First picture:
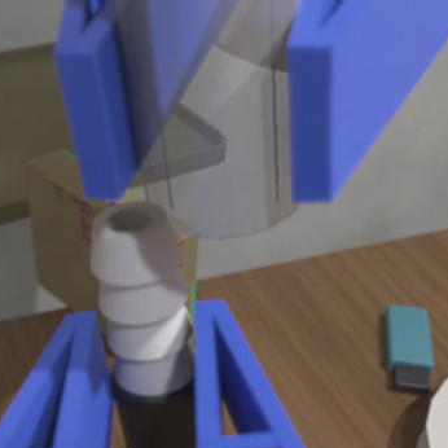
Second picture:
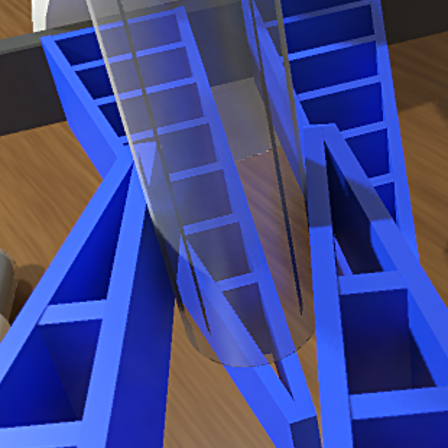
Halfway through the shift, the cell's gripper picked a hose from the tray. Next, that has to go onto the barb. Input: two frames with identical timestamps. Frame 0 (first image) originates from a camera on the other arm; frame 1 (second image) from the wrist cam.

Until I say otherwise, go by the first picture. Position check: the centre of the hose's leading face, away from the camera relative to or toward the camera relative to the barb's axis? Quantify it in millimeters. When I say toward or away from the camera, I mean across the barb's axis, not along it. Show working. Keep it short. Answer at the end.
The first picture: leading end at (224, 198), barb at (129, 220)
The second picture: leading end at (253, 310), barb at (358, 341)
Let g be the gap along the axis, d the offset away from the first picture's camera, and s the offset to the right in the first picture
s ≈ 10.5 mm
In the first picture it looks 0.6 mm out along the axis: 0.86 g + 0.5 d - 0.03 s = 0.6
In the second picture it looks 4.5 mm out along the axis: 0.63 g - 0.74 d - 0.24 s = 4.5
Solving: g = 4.4 mm, d = -5.7 mm
Answer: Toward, 5.7 mm
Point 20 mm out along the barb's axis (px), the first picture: (98, 45)
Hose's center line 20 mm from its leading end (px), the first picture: (208, 2)
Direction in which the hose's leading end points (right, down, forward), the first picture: [0.08, 0.78, 0.62]
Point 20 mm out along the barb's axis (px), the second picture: (346, 216)
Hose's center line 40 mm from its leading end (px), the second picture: (187, 11)
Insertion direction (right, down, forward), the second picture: [0.10, 0.78, 0.61]
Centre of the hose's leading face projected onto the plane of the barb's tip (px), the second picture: (258, 335)
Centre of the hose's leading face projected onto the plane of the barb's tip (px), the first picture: (227, 233)
